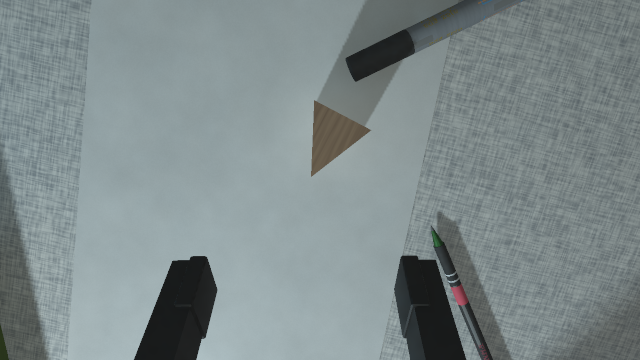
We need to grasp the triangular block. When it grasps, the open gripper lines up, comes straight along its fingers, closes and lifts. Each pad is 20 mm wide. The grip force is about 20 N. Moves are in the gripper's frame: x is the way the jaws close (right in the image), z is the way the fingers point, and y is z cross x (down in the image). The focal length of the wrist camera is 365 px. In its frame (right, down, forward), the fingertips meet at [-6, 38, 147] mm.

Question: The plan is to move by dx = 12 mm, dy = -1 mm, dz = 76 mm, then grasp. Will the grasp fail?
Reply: Yes.
